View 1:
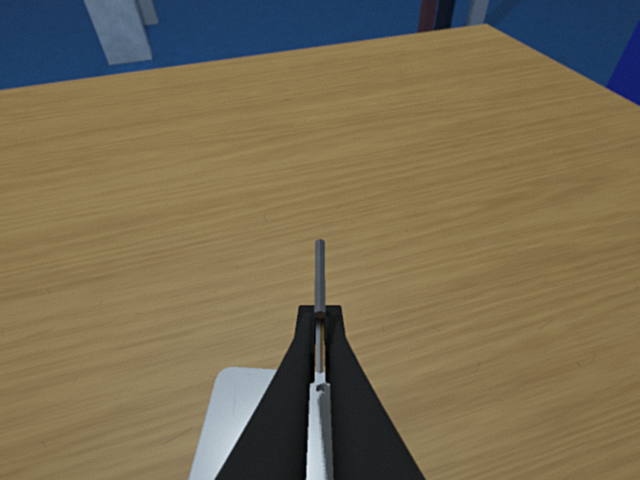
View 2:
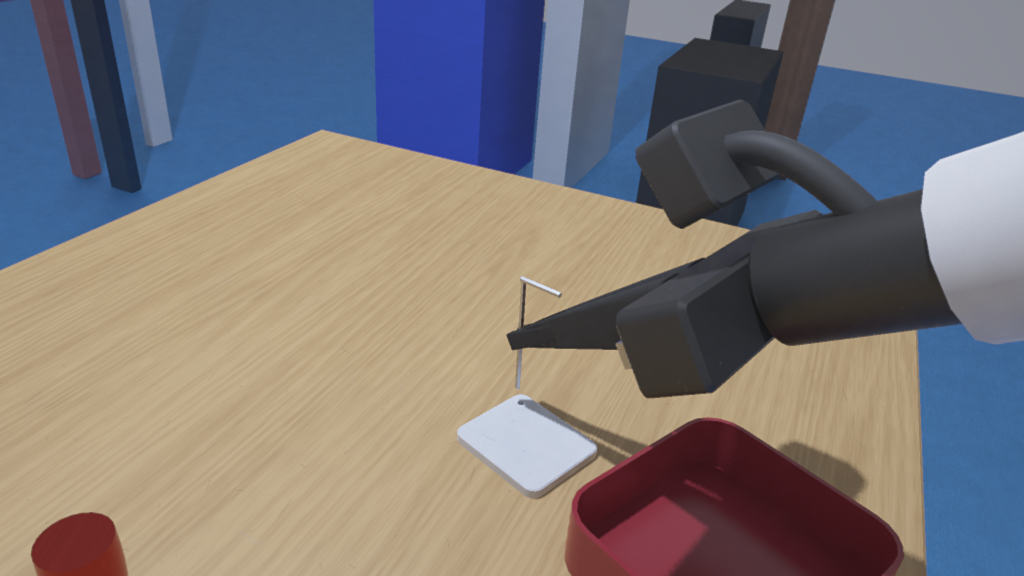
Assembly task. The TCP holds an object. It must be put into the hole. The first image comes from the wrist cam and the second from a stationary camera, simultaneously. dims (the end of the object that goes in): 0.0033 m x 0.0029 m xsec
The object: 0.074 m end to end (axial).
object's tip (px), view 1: (319, 370)
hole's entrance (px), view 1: (320, 388)
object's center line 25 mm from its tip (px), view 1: (319, 336)
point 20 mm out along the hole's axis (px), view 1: (319, 366)
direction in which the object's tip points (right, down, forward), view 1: [0.00, 0.74, 0.67]
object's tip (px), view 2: (517, 387)
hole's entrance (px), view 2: (520, 402)
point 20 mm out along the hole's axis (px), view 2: (523, 376)
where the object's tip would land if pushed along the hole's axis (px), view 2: (516, 400)
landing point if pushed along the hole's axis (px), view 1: (320, 380)
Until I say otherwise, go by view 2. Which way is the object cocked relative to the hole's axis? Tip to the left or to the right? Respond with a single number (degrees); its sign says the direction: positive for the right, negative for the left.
1
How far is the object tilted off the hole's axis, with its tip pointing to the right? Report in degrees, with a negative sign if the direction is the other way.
1
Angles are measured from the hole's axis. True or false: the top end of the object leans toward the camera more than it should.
False
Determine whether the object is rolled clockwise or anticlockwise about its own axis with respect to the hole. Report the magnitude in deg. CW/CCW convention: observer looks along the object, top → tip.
Unclear from this view: somewhere between 5° clockwise and 27° anticlockwise. A closer look or another angle would help.
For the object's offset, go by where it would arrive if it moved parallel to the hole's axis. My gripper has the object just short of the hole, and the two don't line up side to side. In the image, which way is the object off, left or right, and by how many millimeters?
Left, 2.7 mm
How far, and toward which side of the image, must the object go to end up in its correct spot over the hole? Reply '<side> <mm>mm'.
right 2.7mm
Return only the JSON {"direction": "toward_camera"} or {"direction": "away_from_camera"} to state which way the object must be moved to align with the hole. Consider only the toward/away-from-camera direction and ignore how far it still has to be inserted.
{"direction": "toward_camera"}
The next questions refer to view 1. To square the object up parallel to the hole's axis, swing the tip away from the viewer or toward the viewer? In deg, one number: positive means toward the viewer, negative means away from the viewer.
-3
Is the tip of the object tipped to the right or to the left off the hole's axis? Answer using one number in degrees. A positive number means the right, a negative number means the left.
-2
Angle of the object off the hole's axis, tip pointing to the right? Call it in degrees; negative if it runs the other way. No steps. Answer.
-2
